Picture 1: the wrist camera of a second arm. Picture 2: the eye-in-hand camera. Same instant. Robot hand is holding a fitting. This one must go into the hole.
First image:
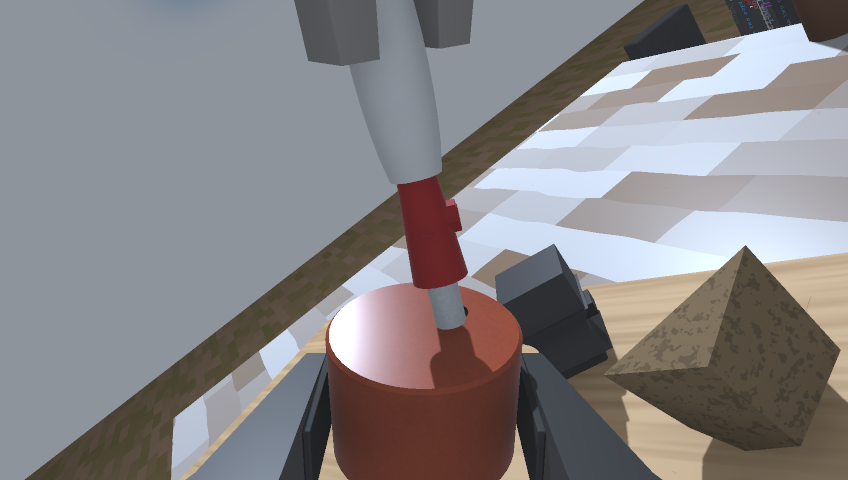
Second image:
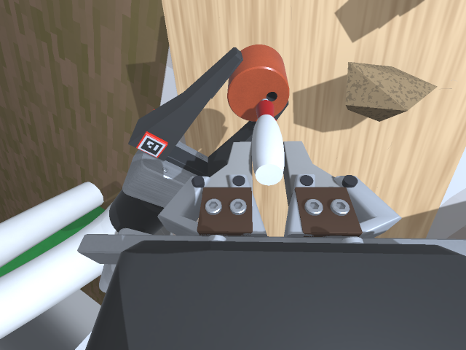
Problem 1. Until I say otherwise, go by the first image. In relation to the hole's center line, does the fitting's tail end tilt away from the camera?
Yes

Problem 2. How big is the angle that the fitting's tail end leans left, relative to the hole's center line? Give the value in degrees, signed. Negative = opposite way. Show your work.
Tip at [451, 322]
50 mm back along its center line: [391, 75]
If it were straight, that would be at [456, 73]
The difference has a component of 67.3 px left
At about 5.69 px/mm, that's 67.3 / 5.69 = 11.8 mm
Its tail end leans asin(11.8 / 50) = 14° that way, so its tip points right
So: 14

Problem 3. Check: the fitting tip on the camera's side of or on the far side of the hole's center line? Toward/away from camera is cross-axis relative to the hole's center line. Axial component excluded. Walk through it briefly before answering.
The first image: tip at [451, 322], hole at [451, 311]
The second image: tip at [264, 103], hole at [271, 96]
Let g be the gap along the axis, d the offset away from the first image's camera, and s the offset to the right in the first image
s ≈ 0.0 mm
In the first image it looks -2.3 mm out along the axis: 0.85 g + 0.53 d = -2.3
In the second image it looks -5.0 mm across the axis (right is positive): 0.85 d + 0.53 s = -5.0
Solving: g = 1.0 mm, d = -5.9 mm
So: Camera's side
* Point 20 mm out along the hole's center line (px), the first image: [453, 225]
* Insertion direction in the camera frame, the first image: [0.00, 0.90, 0.44]
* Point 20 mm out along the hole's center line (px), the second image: [274, 117]
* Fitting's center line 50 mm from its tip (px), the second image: [266, 141]
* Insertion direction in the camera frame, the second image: [0.03, -0.81, 0.58]
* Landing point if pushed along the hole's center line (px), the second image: [264, 102]
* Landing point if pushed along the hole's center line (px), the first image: [451, 326]
